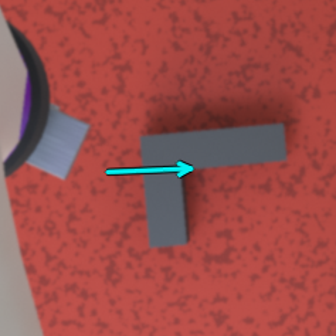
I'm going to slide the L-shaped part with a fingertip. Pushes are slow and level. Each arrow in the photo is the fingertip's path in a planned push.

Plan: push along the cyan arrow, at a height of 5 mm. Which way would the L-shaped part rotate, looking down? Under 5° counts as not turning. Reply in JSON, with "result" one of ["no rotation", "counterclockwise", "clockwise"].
{"result": "no rotation"}
